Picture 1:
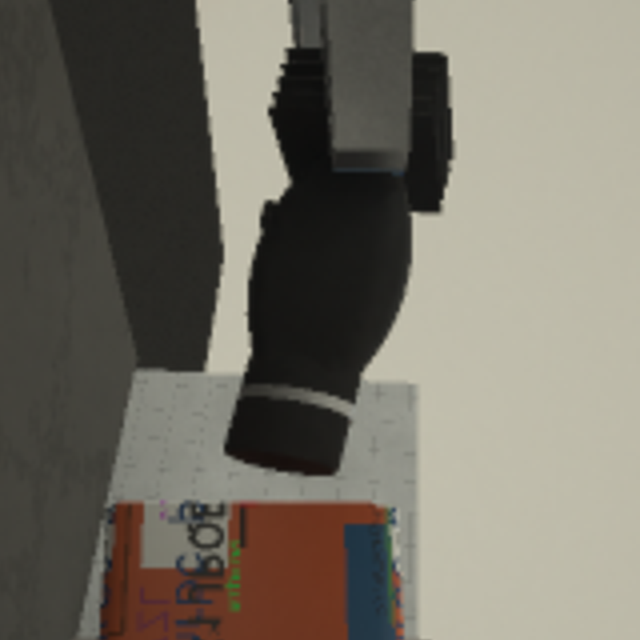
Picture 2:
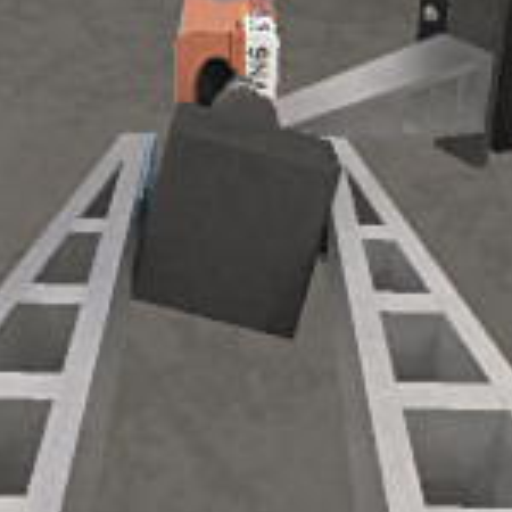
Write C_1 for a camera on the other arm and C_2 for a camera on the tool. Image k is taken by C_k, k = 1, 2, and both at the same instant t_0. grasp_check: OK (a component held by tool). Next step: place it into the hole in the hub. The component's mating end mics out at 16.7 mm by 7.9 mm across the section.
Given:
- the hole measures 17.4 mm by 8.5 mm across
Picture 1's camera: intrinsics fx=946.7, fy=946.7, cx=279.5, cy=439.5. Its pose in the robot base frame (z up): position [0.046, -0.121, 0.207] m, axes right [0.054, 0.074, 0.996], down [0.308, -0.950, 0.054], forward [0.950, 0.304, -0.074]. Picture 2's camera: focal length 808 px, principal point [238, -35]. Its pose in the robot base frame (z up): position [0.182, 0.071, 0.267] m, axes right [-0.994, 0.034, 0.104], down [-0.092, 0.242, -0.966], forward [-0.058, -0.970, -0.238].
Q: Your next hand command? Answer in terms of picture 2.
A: Tilt the component's tail end 14.2° farther from the camera, pivoting on its tip. Roll it 13.9° counterclockwise, as seen from its tail end. Move the component 4 mm left. Then push it straight in.
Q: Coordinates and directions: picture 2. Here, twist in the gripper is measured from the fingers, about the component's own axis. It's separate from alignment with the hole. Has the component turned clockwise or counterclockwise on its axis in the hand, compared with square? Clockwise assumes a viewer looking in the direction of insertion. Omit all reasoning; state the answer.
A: Clockwise
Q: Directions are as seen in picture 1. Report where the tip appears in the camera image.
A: [279, 462]
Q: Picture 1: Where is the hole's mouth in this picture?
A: [276, 527]
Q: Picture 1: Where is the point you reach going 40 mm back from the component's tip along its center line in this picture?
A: [343, 219]
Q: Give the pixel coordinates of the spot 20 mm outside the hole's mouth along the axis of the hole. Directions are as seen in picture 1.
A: [275, 393]
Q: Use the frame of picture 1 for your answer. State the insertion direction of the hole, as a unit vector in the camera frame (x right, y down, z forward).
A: [0.00, 0.94, -0.34]
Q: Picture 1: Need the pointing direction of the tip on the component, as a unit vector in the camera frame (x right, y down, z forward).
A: [-0.24, 0.91, -0.33]
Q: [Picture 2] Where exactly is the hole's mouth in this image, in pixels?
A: [216, 95]
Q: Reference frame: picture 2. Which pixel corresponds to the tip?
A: [233, 113]
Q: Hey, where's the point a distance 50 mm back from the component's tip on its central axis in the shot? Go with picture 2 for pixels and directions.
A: [233, 200]
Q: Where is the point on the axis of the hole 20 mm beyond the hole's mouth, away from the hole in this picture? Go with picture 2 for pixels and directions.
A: [212, 144]
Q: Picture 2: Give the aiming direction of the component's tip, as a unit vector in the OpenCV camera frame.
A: [-0.01, -0.07, 1.00]
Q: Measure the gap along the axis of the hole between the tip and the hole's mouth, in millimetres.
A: 8 mm
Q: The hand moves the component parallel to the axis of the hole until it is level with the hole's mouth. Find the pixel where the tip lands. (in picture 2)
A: [234, 94]
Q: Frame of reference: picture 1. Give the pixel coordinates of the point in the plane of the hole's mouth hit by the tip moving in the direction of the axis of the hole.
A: [279, 520]
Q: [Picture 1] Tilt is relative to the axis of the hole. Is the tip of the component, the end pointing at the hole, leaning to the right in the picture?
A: No
